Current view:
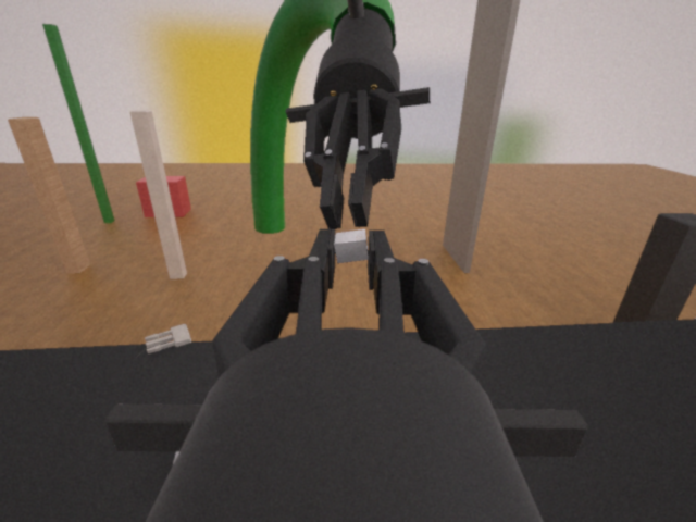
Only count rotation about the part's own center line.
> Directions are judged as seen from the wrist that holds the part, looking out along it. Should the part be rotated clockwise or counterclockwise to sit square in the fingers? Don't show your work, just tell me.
Clockwise
